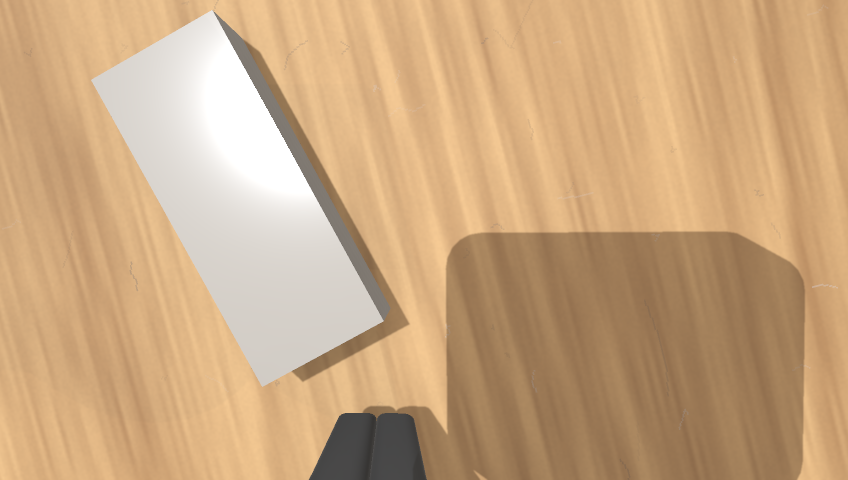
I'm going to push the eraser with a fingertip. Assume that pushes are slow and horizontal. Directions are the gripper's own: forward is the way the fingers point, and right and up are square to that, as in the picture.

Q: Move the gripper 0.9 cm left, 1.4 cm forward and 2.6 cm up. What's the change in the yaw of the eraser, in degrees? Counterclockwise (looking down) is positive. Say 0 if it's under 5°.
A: 7
